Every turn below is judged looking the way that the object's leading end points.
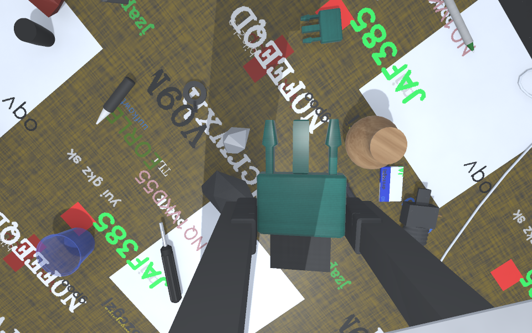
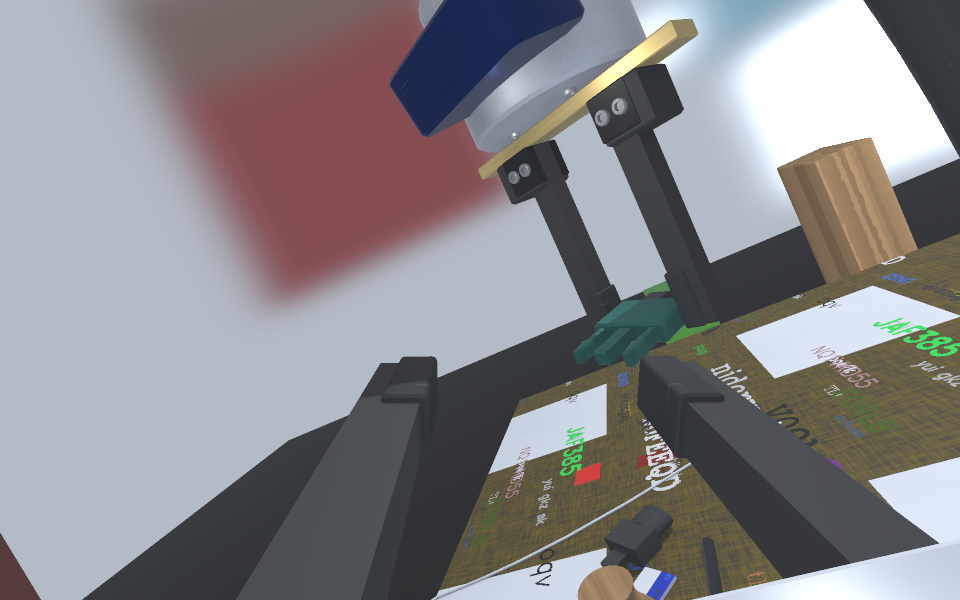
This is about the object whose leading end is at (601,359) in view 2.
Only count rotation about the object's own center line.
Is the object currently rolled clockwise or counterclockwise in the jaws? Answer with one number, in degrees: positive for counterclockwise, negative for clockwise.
9
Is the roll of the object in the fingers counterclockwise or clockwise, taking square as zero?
counterclockwise
